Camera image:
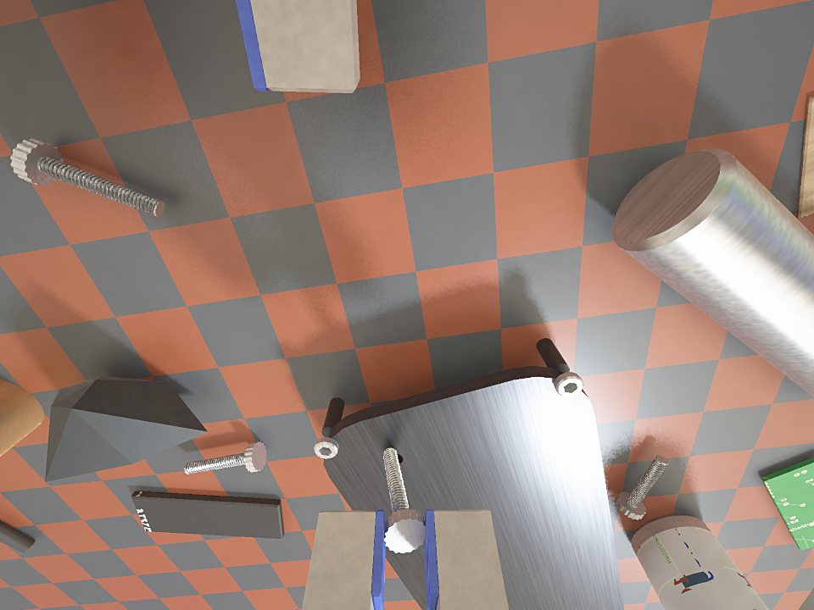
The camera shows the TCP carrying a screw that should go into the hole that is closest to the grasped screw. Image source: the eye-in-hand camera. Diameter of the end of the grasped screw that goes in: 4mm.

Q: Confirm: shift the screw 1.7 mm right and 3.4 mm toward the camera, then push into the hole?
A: Not yet. That move goes the wrong way. Swing the screw's rear end 10° left and 12° away from the camera, pivoting on its tip. Move the screw 1.7 mm right and 3.4 mm away from the camera. Then slide it straight in.

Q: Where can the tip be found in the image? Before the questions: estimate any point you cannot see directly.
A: (389, 453)

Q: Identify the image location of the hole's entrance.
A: (395, 459)

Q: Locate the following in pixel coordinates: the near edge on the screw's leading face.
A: (389, 447)

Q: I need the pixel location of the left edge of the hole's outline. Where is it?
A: (386, 459)

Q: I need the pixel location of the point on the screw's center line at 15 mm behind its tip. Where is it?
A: (397, 492)

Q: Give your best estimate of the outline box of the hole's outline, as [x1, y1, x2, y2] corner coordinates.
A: [386, 453, 403, 464]

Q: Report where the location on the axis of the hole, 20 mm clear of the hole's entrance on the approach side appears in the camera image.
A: (392, 527)

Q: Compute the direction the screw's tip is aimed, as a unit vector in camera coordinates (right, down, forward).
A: [-0.18, -0.27, 0.95]

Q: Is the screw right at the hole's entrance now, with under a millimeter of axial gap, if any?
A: Yes

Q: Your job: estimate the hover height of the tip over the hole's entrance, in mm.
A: 0.6

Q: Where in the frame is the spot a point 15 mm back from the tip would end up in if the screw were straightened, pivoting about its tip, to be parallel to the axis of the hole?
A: (387, 502)

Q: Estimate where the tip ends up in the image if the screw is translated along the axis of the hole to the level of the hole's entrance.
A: (389, 451)

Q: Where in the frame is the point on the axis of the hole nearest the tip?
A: (395, 461)
